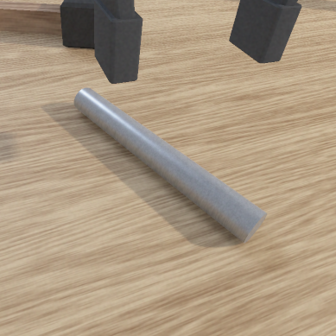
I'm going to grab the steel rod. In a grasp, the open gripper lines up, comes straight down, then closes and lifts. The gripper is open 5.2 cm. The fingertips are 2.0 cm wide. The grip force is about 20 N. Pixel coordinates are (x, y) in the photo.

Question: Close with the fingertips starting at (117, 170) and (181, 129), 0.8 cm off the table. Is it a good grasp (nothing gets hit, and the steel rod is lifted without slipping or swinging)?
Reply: Yes
